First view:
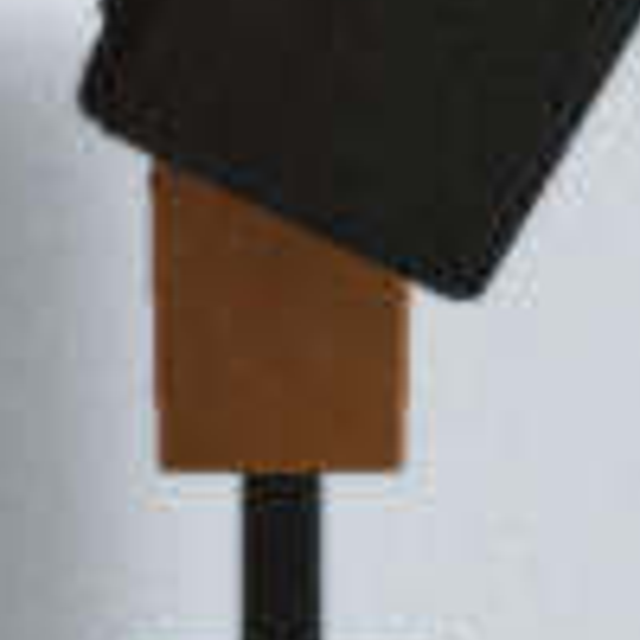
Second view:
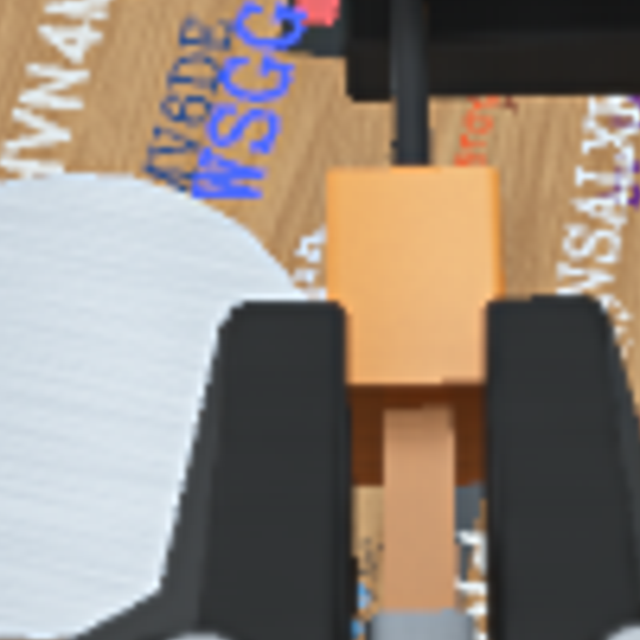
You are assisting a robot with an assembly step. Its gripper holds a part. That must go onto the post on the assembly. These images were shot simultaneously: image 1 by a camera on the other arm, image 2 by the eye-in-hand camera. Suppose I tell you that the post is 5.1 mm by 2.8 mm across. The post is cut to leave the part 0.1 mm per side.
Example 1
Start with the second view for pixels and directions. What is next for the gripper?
It's lined up and straight, so push it straight on.

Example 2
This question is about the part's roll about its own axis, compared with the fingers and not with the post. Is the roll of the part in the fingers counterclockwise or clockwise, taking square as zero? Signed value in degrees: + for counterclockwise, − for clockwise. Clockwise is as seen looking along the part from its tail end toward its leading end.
0
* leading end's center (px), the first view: (281, 432)
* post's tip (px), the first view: (281, 469)
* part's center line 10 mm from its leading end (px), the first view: (281, 273)
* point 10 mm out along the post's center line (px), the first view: (281, 313)
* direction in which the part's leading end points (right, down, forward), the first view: [0.00, 0.84, 0.54]
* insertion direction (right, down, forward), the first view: [0.00, 0.84, 0.54]
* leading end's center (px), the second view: (413, 223)
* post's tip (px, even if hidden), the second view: (412, 195)
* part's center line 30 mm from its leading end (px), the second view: (421, 601)
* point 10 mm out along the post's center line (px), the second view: (415, 312)
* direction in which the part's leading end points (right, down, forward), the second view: [-0.02, -0.88, 0.48]
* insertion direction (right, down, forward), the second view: [-0.02, -0.88, 0.48]
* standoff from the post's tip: 2.5 mm
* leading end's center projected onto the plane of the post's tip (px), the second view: (412, 195)
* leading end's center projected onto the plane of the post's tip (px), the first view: (281, 469)
